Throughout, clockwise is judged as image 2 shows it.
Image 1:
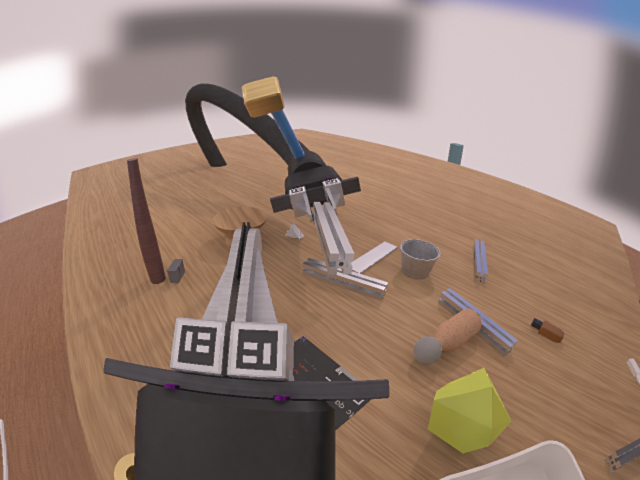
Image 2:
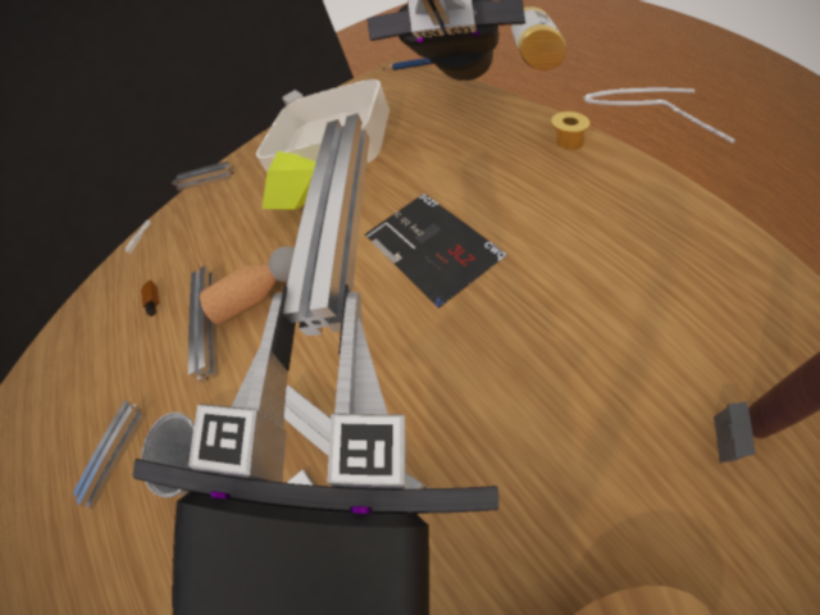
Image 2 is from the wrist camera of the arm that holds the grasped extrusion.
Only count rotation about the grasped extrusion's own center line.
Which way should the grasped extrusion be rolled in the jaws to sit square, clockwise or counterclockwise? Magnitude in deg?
16° clockwise
